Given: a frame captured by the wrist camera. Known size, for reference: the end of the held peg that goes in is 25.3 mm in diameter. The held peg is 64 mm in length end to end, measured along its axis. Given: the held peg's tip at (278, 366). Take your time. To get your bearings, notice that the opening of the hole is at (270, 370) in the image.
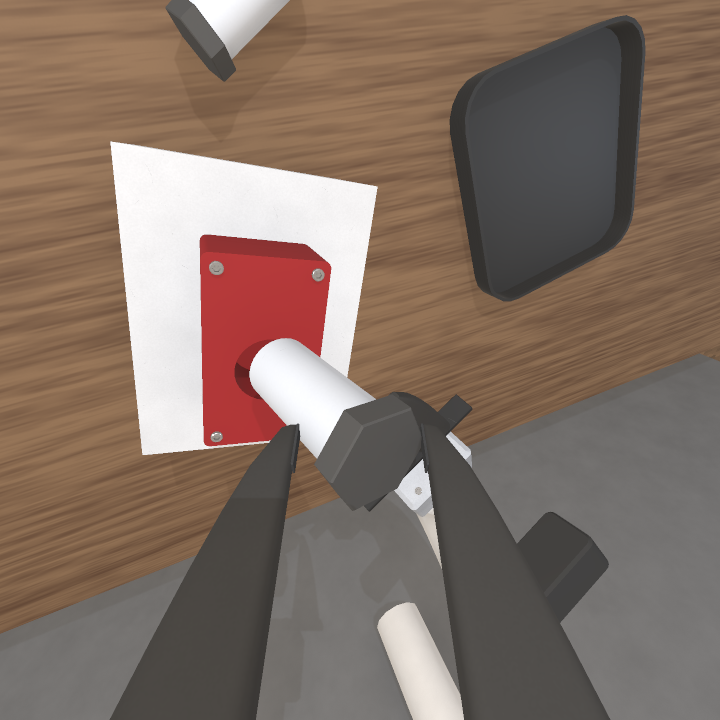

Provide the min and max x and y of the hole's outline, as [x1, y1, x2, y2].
[234, 339, 303, 399]

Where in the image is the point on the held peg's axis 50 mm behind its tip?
(352, 433)

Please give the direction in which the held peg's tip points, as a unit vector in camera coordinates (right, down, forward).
[-0.59, -0.39, 0.70]

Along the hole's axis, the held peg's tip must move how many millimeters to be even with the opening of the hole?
16 mm

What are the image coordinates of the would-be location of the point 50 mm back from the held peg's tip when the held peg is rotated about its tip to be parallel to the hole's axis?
(309, 446)

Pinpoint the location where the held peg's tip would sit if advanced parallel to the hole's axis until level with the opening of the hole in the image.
(272, 349)

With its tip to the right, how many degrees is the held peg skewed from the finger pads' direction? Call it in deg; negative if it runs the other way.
-36

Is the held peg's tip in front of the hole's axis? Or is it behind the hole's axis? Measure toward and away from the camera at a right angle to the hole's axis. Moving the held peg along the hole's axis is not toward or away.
in front

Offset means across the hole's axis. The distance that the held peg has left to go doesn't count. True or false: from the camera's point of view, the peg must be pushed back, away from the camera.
True

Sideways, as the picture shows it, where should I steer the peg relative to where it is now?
Further left

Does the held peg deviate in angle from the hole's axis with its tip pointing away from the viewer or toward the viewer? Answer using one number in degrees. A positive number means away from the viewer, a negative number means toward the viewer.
-4

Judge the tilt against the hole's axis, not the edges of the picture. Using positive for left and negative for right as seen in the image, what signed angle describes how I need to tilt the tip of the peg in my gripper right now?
-16°

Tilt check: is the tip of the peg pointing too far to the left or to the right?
left
